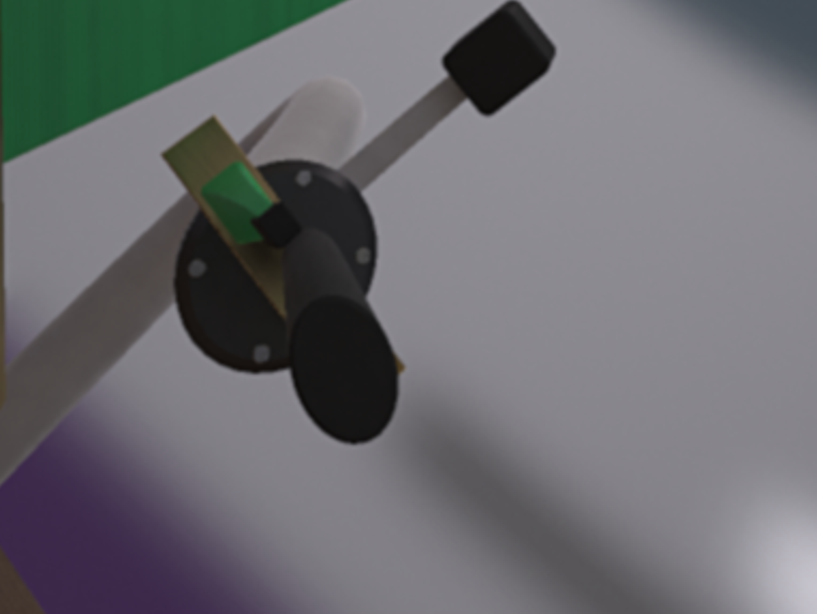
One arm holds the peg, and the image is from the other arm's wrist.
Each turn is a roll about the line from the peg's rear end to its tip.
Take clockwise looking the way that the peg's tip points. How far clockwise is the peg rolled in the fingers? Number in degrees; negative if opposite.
-9
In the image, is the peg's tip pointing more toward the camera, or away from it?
toward
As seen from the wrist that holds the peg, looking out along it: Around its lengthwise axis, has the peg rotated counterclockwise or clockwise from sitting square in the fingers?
counterclockwise
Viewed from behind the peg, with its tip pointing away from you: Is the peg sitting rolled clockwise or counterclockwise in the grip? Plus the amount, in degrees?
9° counterclockwise
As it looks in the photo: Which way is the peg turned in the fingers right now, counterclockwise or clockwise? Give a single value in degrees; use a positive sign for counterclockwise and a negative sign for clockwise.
-9
